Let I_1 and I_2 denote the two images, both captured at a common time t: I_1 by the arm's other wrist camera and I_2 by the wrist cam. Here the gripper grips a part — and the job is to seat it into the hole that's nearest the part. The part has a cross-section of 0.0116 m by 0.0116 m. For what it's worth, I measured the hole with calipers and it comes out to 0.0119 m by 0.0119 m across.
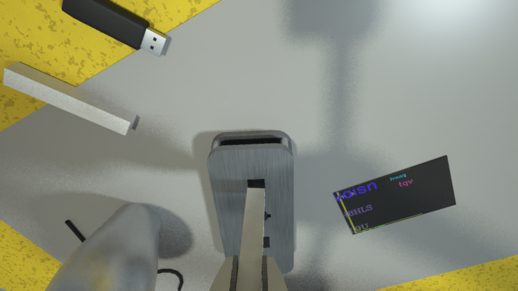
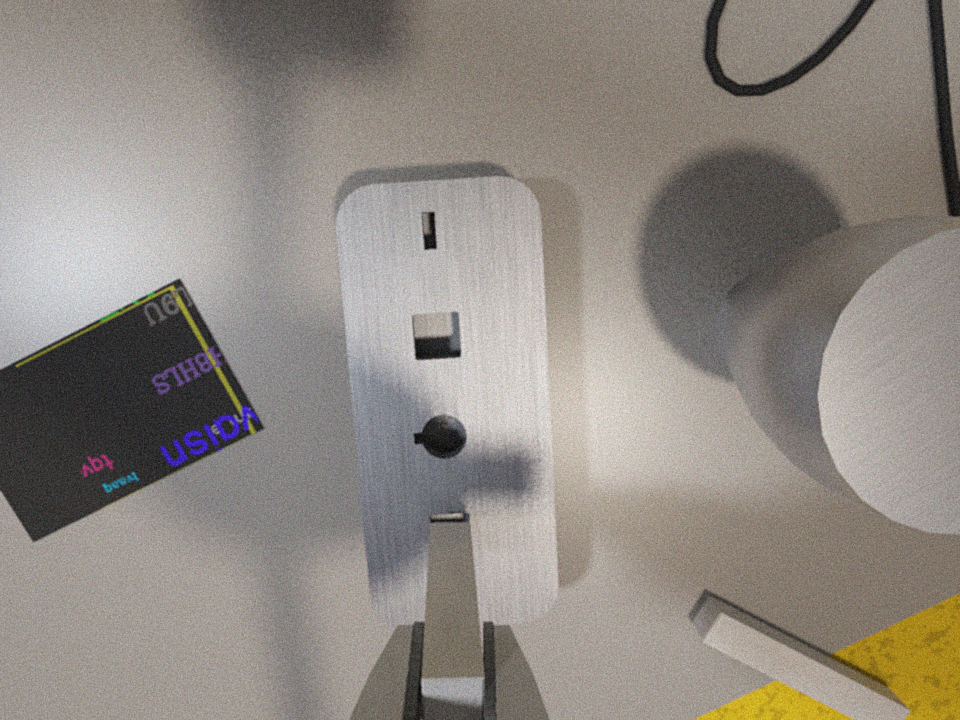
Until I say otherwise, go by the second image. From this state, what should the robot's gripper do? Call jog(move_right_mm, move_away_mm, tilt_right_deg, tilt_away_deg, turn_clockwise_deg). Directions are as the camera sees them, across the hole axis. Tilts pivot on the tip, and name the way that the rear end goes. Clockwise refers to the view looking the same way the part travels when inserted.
jog(0.1, 0.8, -1, 0, -4)
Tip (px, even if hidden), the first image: (256, 194)
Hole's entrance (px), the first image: (256, 185)
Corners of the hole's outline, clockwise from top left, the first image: (246, 179), (264, 178), (265, 192), (248, 192)
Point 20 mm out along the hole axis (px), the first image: (255, 206)
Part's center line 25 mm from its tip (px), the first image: (254, 222)
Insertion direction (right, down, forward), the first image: [0.02, -0.55, 0.84]
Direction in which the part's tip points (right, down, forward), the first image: [0.04, -0.55, 0.83]
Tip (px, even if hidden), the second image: (450, 541)
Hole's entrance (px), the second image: (450, 532)
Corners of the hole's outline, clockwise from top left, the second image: (429, 515), (469, 512), (472, 550), (432, 553)
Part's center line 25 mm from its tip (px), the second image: (451, 581)
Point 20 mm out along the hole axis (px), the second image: (449, 562)
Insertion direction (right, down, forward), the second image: [-0.02, -0.16, 0.99]
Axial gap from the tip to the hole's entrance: 8 mm
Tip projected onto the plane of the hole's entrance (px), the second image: (450, 530)
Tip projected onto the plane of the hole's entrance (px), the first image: (256, 186)
